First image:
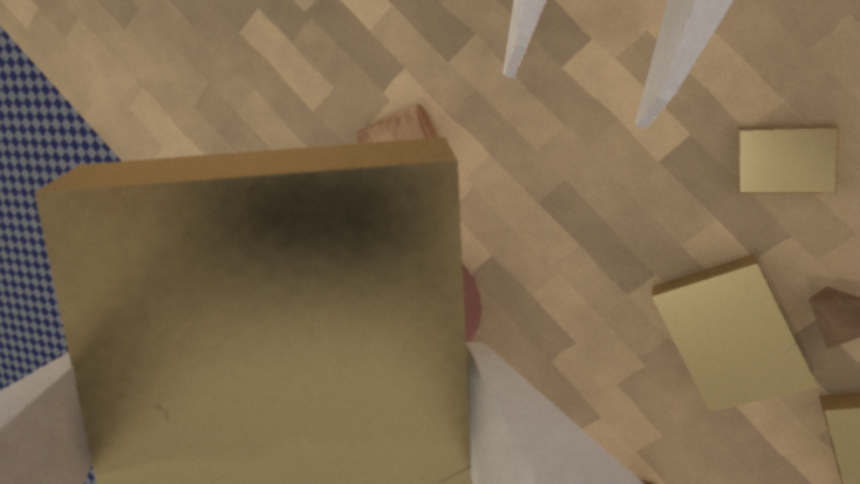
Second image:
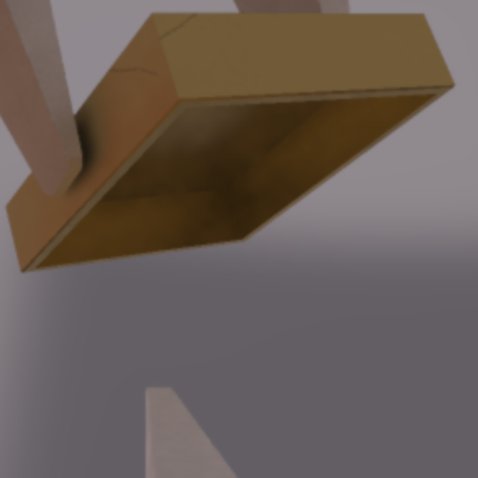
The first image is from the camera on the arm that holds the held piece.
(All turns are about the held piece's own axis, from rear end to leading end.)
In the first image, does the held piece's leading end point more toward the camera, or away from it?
Away
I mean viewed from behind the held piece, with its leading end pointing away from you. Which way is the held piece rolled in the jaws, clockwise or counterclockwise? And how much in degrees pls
Counterclockwise, 4.5°
